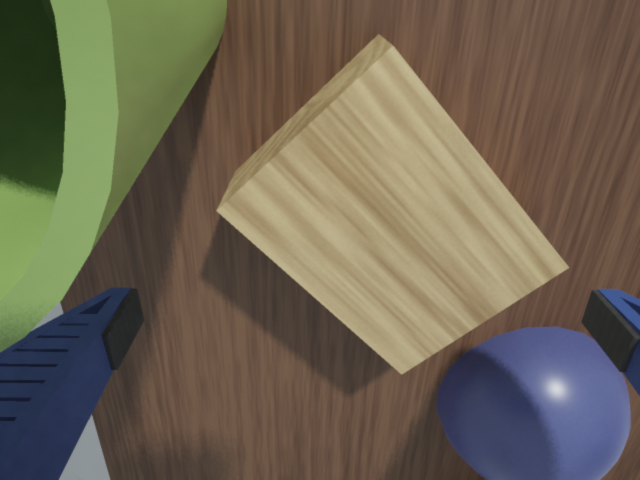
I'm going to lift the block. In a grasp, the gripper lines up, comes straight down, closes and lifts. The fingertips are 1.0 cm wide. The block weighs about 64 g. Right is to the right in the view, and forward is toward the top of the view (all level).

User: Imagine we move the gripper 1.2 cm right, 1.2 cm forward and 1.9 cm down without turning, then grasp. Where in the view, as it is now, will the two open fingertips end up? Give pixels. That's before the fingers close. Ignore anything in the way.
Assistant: (203, 223) and (609, 224)

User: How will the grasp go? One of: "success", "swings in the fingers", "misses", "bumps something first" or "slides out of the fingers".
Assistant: success
